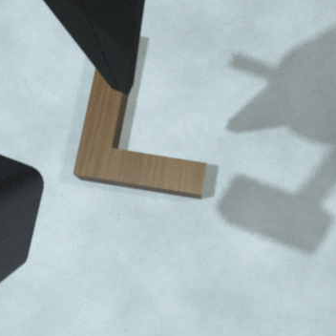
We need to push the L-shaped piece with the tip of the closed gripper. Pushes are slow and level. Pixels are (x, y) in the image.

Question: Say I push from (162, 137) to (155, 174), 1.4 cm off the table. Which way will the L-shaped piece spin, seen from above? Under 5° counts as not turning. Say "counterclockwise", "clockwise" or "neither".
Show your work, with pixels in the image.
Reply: In the image, it goes mostly down.
The center of mass is at (126, 130).
The push's line passes right of the center of mass.
Pushing down, right of the center of mass, turns it clockwise.
Answer: clockwise
